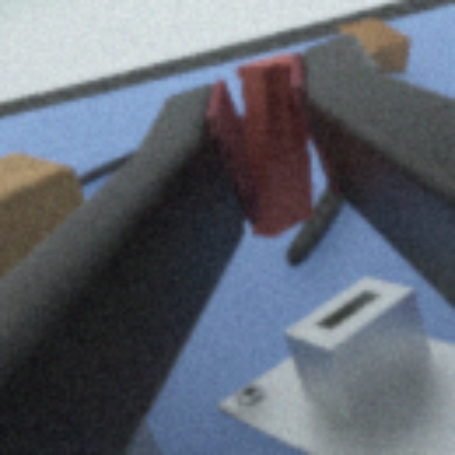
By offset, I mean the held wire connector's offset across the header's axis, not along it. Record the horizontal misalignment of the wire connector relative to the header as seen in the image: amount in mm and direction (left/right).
6.6 mm left
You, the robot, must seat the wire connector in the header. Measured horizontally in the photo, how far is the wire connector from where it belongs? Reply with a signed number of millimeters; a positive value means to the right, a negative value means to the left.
-6.6 mm
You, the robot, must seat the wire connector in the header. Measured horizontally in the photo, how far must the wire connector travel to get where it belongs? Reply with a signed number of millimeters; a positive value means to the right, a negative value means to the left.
+6.6 mm
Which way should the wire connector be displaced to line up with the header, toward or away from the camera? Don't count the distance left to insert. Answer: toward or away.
away
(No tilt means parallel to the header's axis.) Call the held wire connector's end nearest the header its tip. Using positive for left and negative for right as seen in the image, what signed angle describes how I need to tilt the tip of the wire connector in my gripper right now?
-13°
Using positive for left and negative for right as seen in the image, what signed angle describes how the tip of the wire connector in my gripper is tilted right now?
13°
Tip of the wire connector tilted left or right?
Left
